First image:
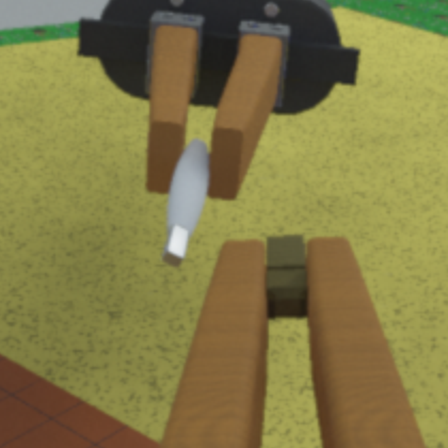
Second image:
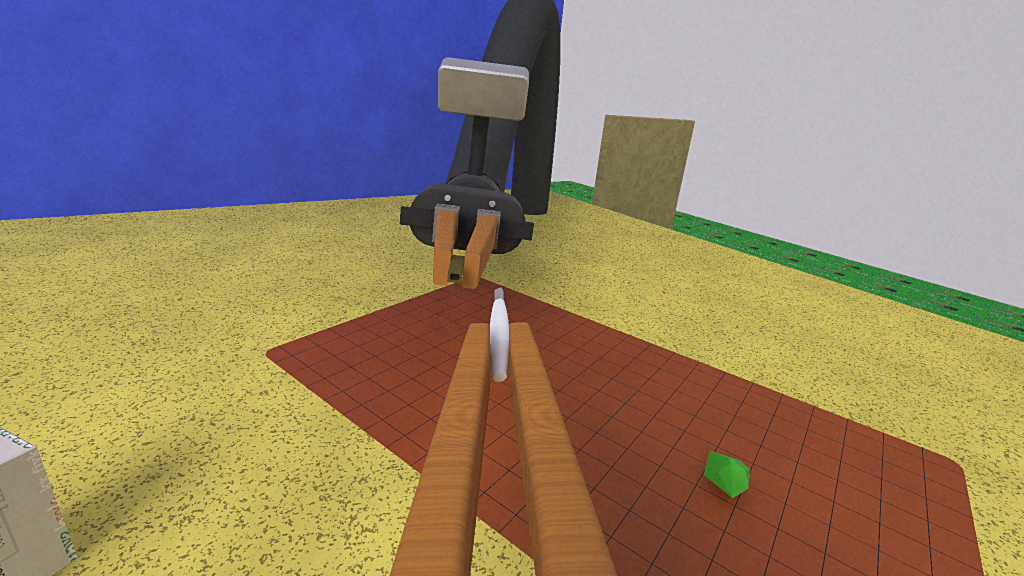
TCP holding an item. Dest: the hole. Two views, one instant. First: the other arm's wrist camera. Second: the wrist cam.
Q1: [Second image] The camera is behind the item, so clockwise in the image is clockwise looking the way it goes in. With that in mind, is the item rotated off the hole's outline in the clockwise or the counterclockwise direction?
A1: It's rotated off in the counterclockwise direction.
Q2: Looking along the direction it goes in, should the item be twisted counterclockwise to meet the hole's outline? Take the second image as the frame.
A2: No.
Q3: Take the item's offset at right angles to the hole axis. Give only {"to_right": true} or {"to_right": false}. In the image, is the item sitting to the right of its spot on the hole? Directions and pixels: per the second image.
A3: {"to_right": true}
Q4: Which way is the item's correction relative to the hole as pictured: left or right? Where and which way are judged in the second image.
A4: Left
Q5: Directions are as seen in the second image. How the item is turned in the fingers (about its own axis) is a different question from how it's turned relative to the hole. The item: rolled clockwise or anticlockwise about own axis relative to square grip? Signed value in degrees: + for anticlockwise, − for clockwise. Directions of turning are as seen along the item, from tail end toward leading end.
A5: 23.1
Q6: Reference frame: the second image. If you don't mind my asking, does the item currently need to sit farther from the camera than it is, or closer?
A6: closer
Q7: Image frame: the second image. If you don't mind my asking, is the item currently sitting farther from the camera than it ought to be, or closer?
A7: farther
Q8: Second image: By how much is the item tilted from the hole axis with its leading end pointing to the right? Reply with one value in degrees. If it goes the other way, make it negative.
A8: 0.0
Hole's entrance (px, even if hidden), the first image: (285, 249)
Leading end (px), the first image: (172, 259)
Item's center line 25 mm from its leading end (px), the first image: (183, 212)
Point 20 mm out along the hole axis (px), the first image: (284, 211)
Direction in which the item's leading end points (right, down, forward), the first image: [0.03, 0.31, -0.95]
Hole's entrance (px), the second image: (454, 277)
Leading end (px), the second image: (498, 290)
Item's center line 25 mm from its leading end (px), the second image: (499, 314)
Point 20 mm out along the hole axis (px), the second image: (451, 294)
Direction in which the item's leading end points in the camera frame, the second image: [-0.03, -0.40, 0.92]
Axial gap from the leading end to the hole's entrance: 3.9 mm
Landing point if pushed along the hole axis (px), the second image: (498, 287)
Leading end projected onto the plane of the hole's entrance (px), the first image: (170, 267)
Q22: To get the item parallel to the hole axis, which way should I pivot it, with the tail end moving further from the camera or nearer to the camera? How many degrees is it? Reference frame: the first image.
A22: 0.0 degrees
